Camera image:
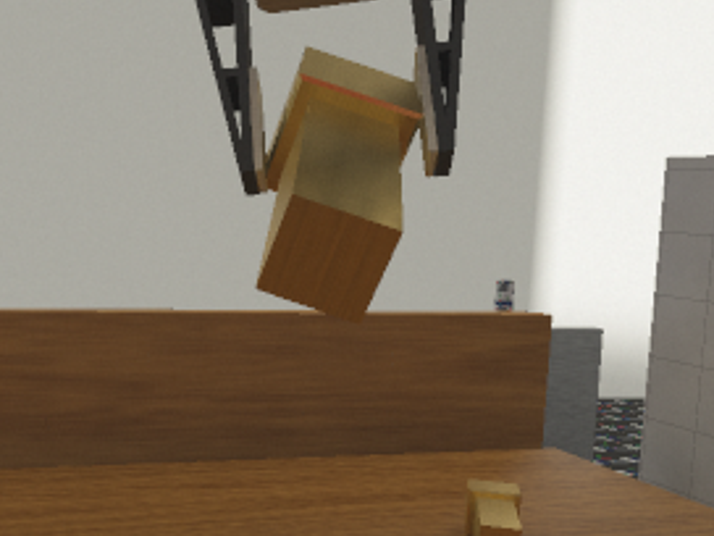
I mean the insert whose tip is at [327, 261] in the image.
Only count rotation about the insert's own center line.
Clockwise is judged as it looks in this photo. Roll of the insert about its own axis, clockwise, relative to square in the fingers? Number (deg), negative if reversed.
25
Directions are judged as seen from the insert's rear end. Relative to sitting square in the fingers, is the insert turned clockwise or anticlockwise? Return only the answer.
anticlockwise
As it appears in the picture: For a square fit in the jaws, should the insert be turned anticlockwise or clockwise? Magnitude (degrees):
anticlockwise, 25°
